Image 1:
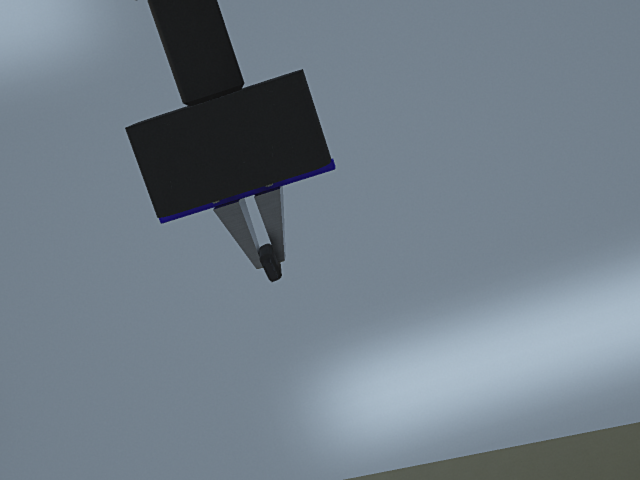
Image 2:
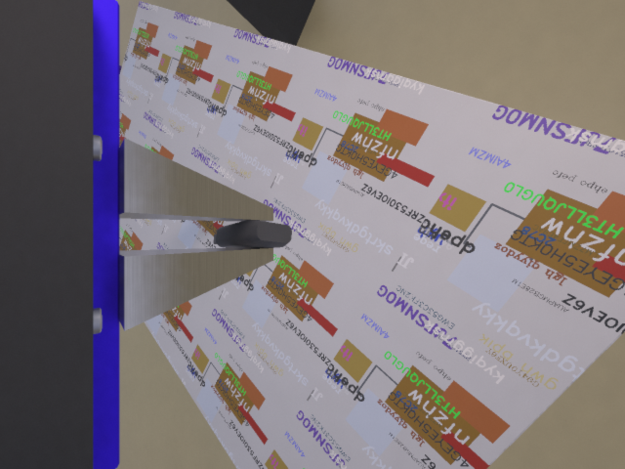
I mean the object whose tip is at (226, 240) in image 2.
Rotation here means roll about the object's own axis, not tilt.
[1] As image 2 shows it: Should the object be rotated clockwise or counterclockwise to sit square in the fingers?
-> Counterclockwise

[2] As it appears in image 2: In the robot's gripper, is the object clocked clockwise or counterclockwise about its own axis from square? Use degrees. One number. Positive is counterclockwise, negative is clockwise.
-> -6

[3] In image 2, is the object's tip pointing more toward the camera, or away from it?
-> Away
